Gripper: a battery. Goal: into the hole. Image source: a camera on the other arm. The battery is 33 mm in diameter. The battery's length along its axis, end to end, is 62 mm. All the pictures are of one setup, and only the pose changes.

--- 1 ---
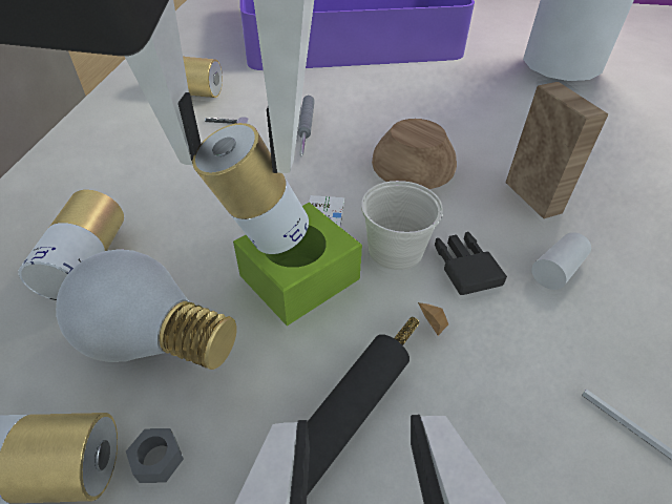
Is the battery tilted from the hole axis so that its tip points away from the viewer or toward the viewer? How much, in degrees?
away, 6°
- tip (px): (280, 229)

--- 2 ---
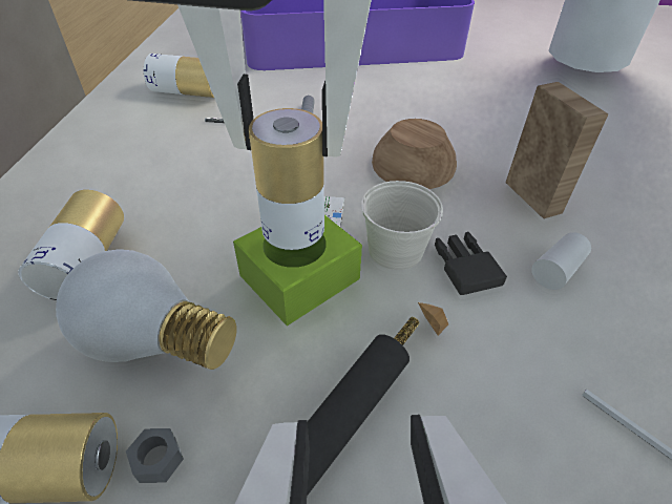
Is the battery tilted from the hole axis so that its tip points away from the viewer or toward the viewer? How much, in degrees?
0°
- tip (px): (293, 228)

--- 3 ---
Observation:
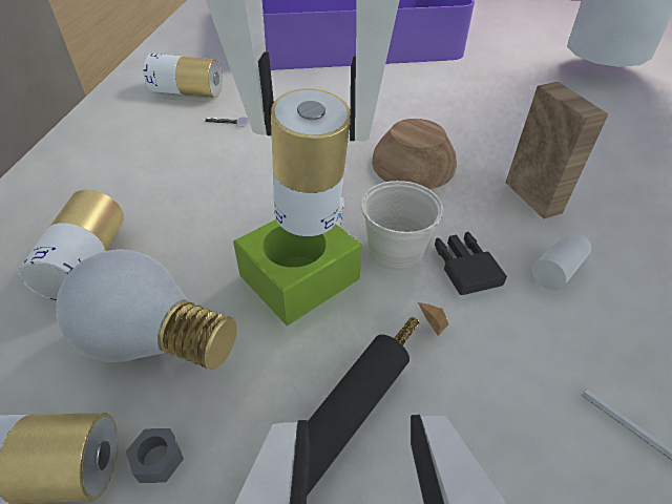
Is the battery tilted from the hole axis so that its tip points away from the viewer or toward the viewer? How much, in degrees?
away, 7°
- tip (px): (306, 211)

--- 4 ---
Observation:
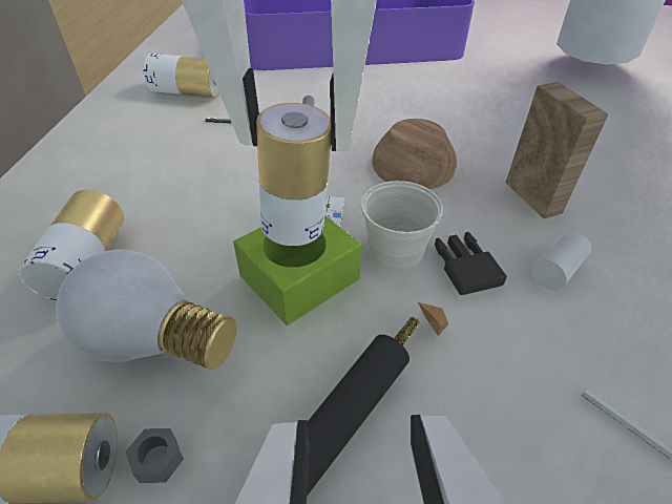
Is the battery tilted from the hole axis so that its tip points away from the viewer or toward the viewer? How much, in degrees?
away, 1°
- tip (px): (292, 224)

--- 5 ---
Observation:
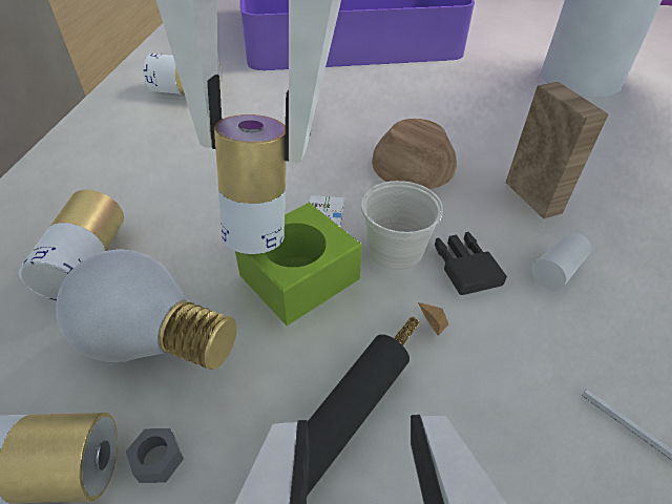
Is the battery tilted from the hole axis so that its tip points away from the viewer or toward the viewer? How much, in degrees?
toward, 7°
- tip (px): (253, 235)

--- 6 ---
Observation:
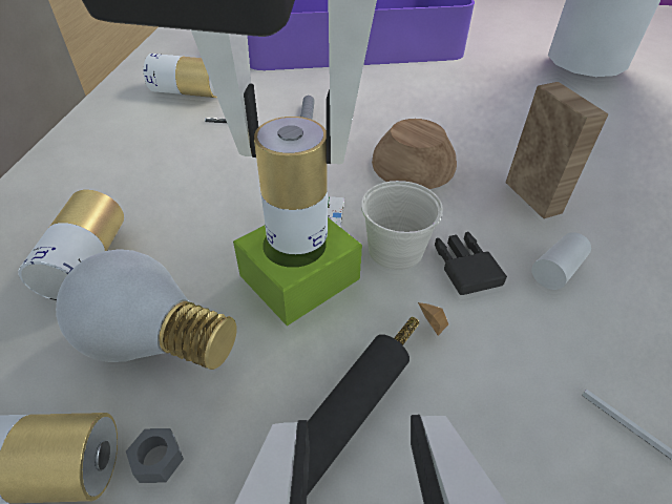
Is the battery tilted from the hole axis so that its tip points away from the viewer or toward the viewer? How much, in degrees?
0°
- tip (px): (297, 233)

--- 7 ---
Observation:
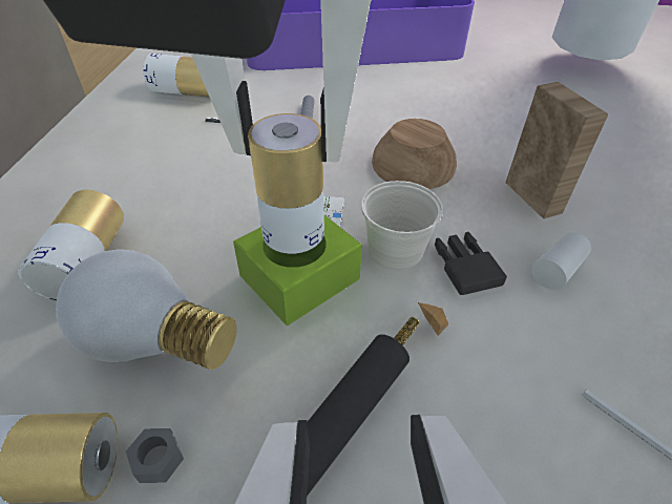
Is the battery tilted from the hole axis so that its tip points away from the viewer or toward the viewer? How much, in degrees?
0°
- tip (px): (293, 232)
